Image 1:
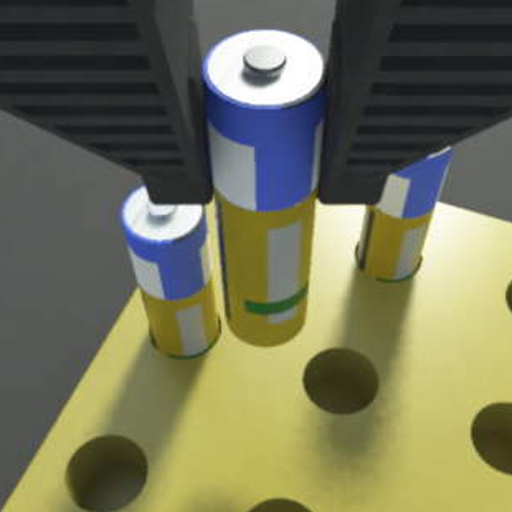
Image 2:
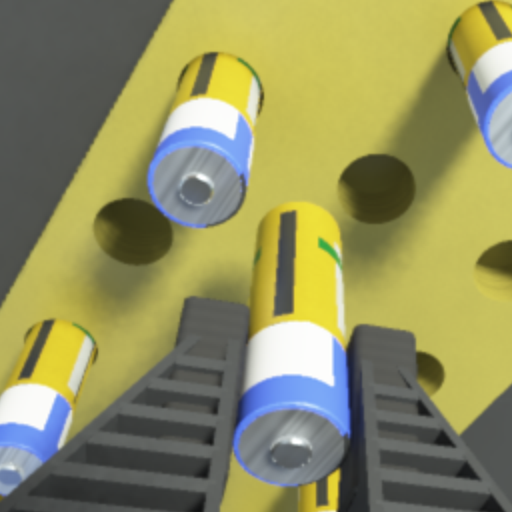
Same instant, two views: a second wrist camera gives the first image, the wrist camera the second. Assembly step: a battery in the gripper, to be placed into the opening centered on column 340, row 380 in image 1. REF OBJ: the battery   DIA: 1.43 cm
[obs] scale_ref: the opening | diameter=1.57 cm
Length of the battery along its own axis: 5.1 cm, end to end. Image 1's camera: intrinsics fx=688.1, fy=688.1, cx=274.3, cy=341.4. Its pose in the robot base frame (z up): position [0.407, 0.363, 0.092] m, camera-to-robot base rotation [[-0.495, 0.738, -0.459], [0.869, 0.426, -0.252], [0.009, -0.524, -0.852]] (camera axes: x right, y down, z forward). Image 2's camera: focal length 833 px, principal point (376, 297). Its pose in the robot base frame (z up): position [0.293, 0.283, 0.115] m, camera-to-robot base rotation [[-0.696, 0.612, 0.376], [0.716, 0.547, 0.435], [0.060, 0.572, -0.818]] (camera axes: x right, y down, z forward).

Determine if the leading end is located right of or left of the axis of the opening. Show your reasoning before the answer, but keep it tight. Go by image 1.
Leading end at (265, 313), opening at (340, 380)
Gap along the axis ≈ 24.1 mm
Pushed straight in, it lands at (265, 379)
Its miss has a component of 74.5 px left
Scale that way ≈ 4.89 px/mm
Offset = 74.5 / 4.89 = 15.2 mm
Answer: left
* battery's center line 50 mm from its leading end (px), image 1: (264, 66)
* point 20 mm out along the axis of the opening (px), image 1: (350, 327)
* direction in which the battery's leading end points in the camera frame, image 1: [-0.01, 0.52, 0.85]
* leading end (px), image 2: (298, 237)
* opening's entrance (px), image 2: (376, 189)
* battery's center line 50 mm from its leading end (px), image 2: (291, 448)
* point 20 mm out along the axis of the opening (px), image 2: (383, 241)
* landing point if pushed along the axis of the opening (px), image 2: (300, 173)
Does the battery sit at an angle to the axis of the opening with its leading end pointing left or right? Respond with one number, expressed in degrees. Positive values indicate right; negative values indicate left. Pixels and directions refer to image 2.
0
